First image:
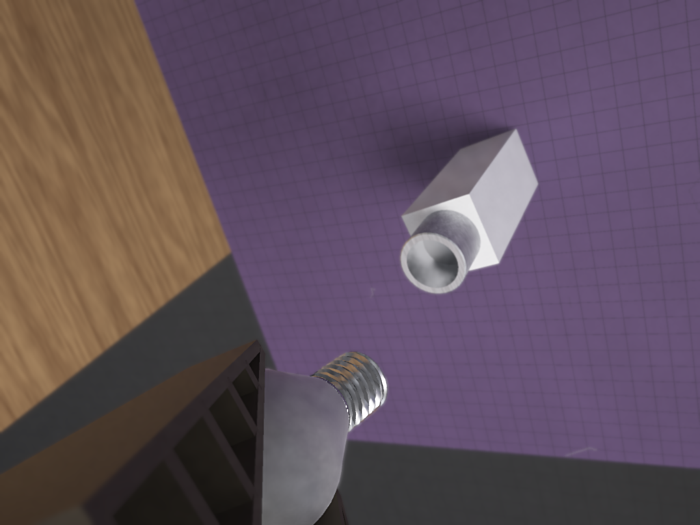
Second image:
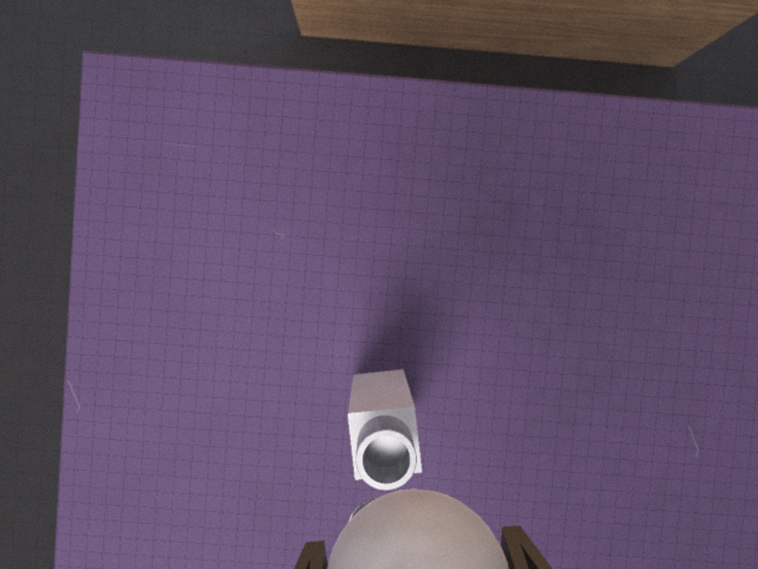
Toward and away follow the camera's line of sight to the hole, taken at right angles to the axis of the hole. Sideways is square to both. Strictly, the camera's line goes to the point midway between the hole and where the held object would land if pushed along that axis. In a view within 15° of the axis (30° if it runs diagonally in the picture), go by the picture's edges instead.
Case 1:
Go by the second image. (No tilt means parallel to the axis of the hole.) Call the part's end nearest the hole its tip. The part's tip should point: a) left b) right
b
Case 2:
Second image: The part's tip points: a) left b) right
a
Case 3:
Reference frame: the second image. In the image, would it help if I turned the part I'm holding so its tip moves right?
Yes
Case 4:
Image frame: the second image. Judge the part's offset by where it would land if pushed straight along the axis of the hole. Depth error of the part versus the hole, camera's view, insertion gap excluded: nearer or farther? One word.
nearer
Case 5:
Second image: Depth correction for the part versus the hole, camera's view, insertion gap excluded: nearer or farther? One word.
farther
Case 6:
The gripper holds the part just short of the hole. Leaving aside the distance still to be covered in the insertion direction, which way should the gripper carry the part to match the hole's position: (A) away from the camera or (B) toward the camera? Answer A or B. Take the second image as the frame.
A
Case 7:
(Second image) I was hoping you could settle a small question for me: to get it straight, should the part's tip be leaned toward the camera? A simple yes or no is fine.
Yes
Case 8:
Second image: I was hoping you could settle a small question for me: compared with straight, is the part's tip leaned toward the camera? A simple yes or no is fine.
No
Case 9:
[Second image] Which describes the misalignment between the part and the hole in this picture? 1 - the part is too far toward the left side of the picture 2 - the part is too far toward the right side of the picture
1
